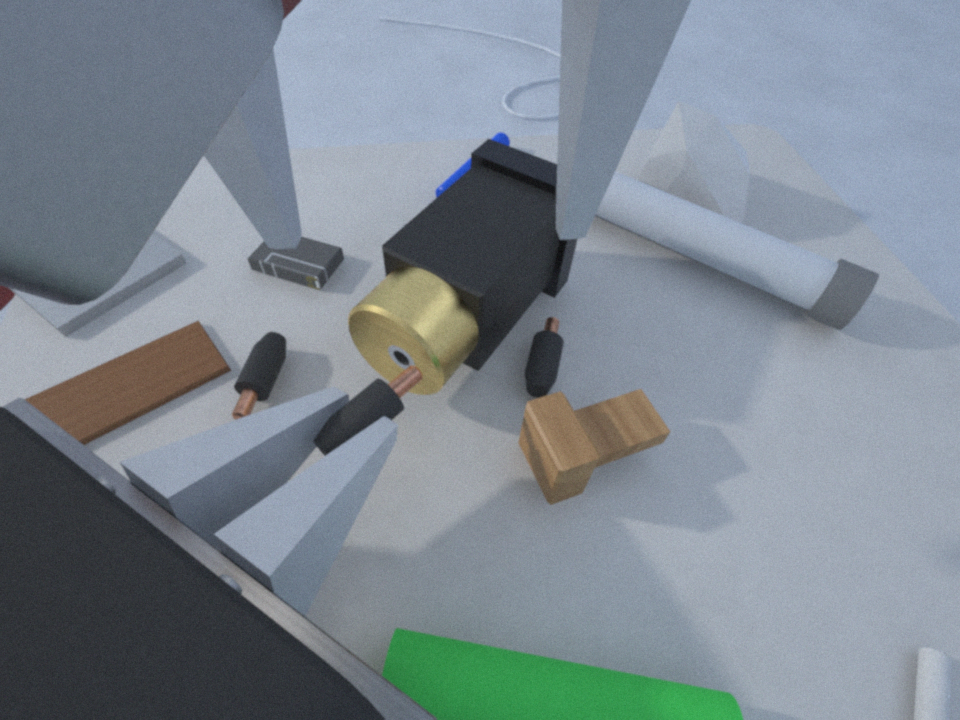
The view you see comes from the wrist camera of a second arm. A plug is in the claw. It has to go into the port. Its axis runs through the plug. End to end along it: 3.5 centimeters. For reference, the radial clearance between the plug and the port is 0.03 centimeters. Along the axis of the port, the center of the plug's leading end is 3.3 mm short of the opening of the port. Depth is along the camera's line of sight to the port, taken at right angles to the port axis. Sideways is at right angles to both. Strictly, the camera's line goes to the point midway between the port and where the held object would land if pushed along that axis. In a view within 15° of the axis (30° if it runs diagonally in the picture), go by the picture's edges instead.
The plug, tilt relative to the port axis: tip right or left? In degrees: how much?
right, 8°
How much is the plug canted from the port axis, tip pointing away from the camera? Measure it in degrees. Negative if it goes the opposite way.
-8
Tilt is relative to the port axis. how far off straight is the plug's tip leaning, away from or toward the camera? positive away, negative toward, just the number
-8°
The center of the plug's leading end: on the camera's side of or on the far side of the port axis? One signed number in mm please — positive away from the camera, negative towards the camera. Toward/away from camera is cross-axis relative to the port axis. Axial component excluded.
-7
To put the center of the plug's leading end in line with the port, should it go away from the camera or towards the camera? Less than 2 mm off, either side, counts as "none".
away
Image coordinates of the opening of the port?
[401, 358]
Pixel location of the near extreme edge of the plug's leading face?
[419, 369]
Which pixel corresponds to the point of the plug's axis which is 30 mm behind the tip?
[337, 438]
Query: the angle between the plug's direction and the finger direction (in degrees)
17°
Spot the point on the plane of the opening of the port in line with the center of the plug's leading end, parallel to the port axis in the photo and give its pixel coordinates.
[424, 363]
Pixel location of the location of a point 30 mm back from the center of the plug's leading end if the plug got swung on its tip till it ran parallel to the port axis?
[351, 446]
